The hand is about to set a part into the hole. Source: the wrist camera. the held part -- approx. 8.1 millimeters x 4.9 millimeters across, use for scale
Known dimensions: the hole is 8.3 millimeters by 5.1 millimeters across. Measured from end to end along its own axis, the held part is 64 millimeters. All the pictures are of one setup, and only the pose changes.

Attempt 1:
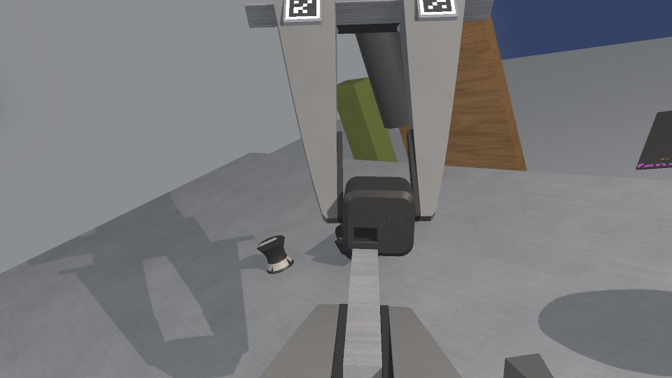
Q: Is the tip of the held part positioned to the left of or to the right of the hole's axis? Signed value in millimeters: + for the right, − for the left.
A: 0
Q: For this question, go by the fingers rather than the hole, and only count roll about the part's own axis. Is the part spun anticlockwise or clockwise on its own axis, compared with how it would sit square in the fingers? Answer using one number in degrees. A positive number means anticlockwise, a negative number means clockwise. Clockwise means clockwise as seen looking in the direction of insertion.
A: 0.0
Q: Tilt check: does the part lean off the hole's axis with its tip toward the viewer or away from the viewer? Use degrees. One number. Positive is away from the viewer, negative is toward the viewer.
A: 0.0
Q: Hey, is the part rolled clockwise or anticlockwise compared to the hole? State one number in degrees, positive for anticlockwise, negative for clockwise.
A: 0.0
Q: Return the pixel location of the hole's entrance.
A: (365, 235)

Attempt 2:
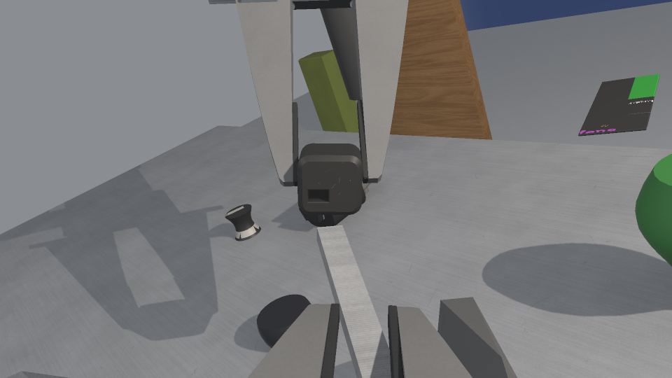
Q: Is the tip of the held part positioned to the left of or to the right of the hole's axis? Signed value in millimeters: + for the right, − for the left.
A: 5
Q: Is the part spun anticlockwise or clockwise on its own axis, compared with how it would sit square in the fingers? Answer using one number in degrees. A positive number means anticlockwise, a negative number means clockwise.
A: -1.8
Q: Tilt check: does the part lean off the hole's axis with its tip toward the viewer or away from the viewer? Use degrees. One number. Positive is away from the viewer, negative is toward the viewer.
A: -9.8
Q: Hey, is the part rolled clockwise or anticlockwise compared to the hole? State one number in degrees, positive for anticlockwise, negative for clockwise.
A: 0.0
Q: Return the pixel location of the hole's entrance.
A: (318, 196)
